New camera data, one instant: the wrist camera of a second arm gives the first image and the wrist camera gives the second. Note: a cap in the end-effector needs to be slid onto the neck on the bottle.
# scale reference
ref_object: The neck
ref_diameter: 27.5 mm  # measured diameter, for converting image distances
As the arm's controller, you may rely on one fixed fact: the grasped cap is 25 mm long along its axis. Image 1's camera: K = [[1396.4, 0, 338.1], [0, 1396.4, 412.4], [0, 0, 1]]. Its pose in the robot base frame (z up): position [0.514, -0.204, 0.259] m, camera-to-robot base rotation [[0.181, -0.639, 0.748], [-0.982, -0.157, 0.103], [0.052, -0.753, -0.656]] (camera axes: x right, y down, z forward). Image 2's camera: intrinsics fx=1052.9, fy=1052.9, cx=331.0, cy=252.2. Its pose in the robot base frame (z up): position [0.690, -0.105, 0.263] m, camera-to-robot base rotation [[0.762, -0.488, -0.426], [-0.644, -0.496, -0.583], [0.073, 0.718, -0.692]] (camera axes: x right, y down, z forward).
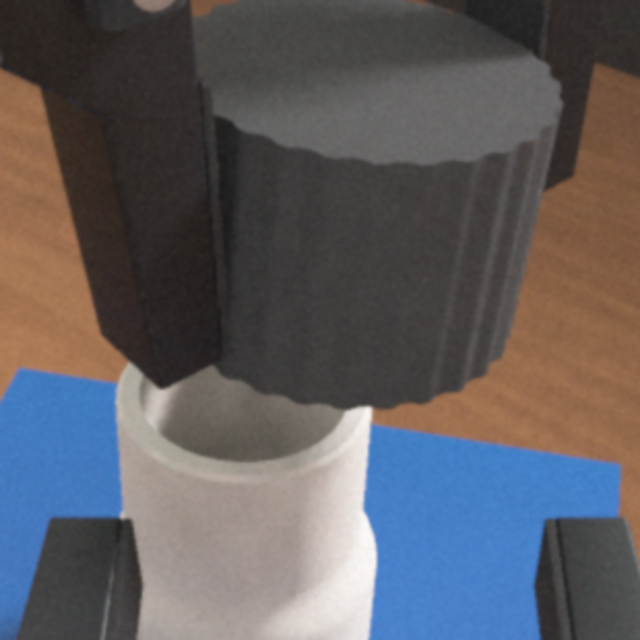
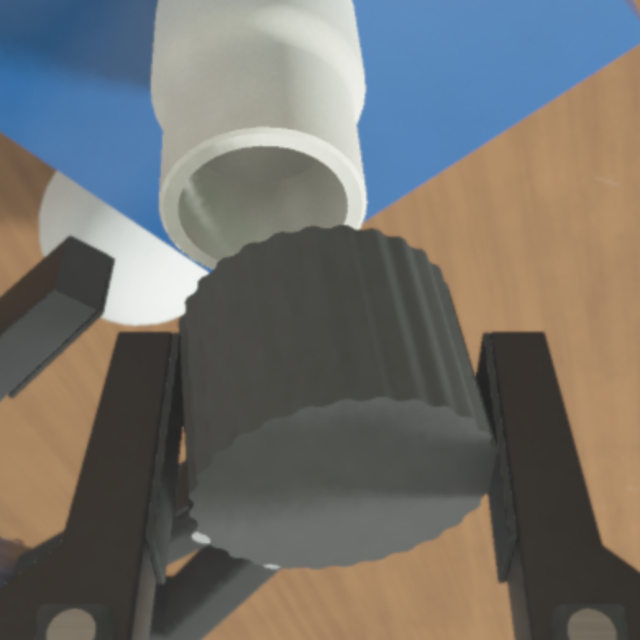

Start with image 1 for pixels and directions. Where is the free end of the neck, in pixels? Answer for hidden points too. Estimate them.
(244, 390)
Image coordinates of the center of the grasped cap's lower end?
(336, 300)
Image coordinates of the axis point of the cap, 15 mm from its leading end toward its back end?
(354, 168)
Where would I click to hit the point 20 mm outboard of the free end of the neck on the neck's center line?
(246, 235)
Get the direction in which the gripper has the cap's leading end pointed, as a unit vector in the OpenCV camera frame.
[-0.11, 0.78, 0.62]
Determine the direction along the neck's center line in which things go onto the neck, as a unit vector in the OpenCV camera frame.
[-0.05, 0.75, 0.66]
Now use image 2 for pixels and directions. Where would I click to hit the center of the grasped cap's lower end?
(315, 322)
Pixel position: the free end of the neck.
(263, 210)
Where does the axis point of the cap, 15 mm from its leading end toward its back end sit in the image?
(333, 418)
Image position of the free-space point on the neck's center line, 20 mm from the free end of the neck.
(268, 326)
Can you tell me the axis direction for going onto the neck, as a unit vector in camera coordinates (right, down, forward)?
[-0.07, -0.72, 0.69]
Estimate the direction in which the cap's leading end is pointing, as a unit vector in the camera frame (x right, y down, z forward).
[-0.15, -0.71, 0.69]
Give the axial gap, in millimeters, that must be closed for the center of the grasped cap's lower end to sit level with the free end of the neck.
13.8 mm
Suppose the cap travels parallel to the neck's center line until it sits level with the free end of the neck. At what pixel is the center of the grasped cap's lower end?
(309, 246)
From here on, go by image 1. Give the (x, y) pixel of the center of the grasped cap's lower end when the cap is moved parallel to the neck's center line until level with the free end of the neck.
(330, 404)
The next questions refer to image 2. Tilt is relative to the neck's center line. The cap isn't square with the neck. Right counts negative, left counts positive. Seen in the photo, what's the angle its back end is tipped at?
-4°
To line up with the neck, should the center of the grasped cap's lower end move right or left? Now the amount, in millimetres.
5.9 mm left
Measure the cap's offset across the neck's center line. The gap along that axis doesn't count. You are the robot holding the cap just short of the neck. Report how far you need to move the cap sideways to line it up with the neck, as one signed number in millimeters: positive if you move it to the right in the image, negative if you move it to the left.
-5.9 mm
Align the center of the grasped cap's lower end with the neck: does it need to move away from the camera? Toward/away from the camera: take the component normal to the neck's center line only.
no
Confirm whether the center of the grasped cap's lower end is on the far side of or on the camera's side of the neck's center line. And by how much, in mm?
7.3 mm to the far side
